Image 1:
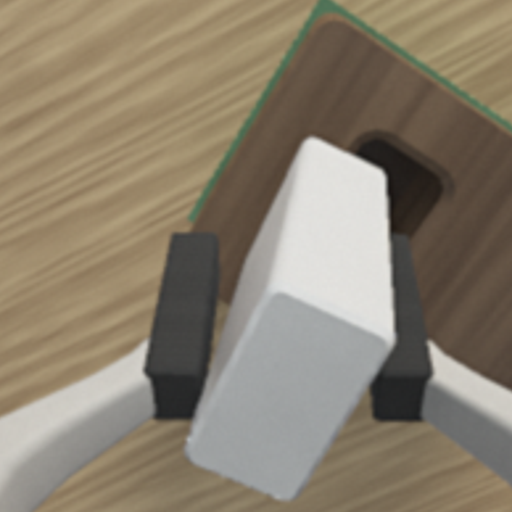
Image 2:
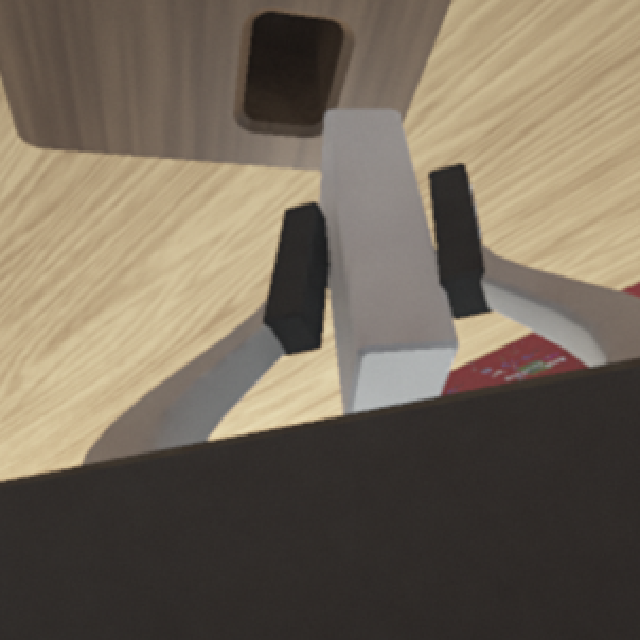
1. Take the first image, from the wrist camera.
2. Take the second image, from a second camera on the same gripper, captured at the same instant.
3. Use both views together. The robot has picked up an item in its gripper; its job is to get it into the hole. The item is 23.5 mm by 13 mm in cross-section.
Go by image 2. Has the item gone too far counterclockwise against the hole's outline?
Yes

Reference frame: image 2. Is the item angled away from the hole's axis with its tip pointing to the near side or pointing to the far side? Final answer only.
far side

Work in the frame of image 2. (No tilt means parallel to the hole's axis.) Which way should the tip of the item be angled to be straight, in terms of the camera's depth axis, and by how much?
Toward the camera, 6°

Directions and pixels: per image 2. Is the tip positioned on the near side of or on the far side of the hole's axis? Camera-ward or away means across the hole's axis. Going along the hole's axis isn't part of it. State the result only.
far side

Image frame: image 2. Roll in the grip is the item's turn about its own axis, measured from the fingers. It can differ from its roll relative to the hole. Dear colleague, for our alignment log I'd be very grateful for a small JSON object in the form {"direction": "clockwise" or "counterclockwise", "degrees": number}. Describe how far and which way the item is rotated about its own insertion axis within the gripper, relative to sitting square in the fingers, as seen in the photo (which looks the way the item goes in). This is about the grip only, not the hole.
{"direction": "clockwise", "degrees": 24}

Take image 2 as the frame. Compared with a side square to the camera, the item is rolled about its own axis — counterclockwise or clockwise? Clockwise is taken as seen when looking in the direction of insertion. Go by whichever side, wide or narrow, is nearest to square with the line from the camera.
clockwise

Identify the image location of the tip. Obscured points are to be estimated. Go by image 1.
(313, 221)

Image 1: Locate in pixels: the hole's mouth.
(366, 225)

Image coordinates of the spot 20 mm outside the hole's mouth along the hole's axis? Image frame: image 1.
(374, 262)

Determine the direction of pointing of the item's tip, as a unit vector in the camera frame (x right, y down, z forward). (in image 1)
[0.08, -0.46, 0.88]

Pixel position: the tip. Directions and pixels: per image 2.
(357, 159)

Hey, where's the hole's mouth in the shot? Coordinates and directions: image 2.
(291, 80)

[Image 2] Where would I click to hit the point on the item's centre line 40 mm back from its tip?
(390, 348)

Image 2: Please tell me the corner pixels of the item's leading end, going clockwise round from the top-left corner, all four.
(328, 109), (396, 110), (381, 201), (322, 202)

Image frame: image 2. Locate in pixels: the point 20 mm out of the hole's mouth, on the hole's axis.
(296, 158)

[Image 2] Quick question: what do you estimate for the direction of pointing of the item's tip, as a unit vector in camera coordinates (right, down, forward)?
[-0.15, -0.75, 0.64]

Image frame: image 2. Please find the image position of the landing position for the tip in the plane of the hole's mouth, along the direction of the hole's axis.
(347, 87)

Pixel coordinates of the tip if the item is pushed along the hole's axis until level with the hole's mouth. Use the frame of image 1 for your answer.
(313, 190)
